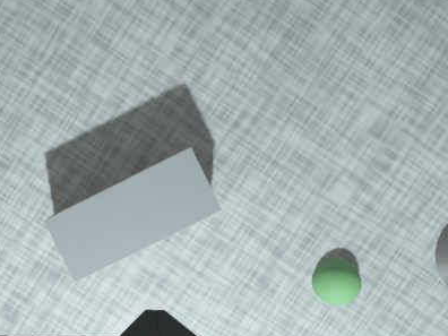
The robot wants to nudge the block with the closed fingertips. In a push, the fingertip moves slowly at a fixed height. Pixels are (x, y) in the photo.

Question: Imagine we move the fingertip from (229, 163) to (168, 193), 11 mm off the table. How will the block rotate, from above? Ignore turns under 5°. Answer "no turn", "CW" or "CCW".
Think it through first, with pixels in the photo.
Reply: In the photo, it goes mostly left.
The center of mass is at (132, 212).
The push's line passes through the center of mass.
Pushing left, through the center of mass, slides it with almost no turn.
Answer: no turn
